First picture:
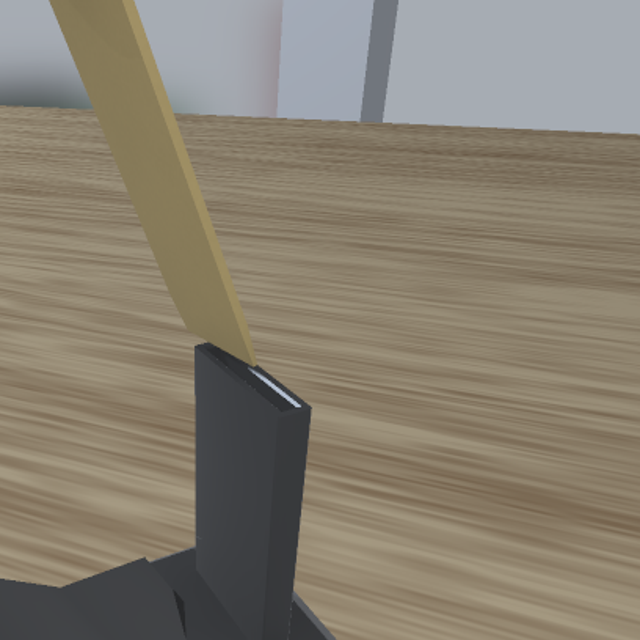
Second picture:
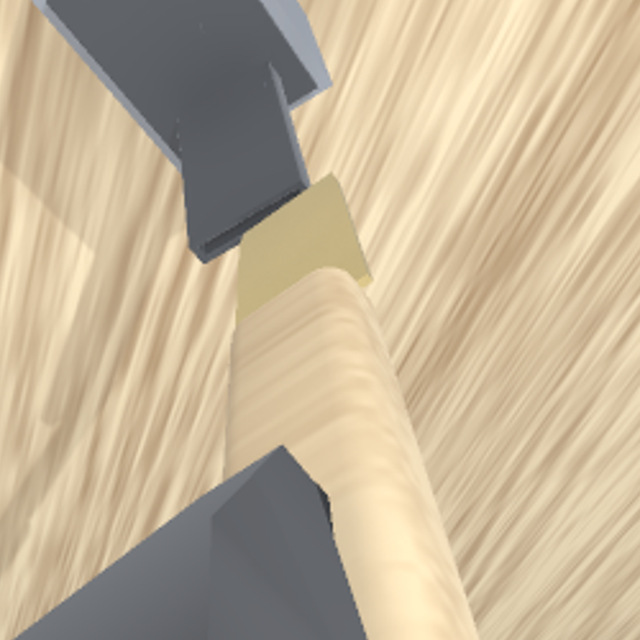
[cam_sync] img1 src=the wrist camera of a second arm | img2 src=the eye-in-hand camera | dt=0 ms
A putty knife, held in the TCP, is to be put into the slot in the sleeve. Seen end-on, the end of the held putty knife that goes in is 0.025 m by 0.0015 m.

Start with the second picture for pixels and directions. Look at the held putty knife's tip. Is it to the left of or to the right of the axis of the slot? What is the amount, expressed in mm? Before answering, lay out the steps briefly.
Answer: Tip at [287, 204], slot at [251, 223]
Gap along the axis ≈ 1.4 mm
Pushed straight in, it lands at [287, 201]
Its miss has a component of 39.9 px to the right
Scale that way ≈ 4.52 px/mm
Offset = 39.9 / 4.52 = 8.8 mm
=> 8.8 mm right
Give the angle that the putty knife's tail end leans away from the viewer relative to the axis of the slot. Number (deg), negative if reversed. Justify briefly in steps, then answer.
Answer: If it were straight, the putty knife would be seen about 36° from end-on
It's seen about 17° from end-on
Its tail end leans 36 - 17 = 19° toward the viewer, so its tip points away from the viewer
=> -19
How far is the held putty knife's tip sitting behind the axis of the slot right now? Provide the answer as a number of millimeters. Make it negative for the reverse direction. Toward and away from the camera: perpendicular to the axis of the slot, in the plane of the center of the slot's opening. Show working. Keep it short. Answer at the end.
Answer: The second picture: tip at [287, 204], slot at [251, 223]
The first picture: tip at [220, 346], slot at [248, 374]
Let g be the gap along the axis, d the offset away from the second picture's camera, and s the offset to the right in the second picture
s ≈ 8.8 mm
In the second picture it looks -2.6 mm out along the axis: 0.6 g + 0.8 d - 0.03 s = -2.6
In the first picture it looks 5.0 mm out along the axis: 0.88 g + 0.08 d + 0.46 s = 5.0
Solving: g = 1.4 mm, d = -4.0 mm
=> -4.0
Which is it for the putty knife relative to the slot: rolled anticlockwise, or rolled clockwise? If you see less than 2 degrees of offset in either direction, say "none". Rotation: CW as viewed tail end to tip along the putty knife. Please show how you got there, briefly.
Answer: Across its tip, its midline runs from [245, 234] to [331, 173]
Matched to the slot, that would run from [243, 232] to [333, 176]
So it's rolled about 3° anticlockwise
=> Anticlockwise
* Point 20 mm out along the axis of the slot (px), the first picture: [253, 264]
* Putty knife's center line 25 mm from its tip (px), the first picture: [173, 223]
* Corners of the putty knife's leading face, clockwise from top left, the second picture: [244, 233], [330, 172], [332, 175], [246, 236]
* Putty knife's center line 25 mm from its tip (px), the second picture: [292, 241]
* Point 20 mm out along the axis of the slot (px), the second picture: [261, 281]
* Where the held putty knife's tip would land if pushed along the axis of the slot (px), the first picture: [220, 353]
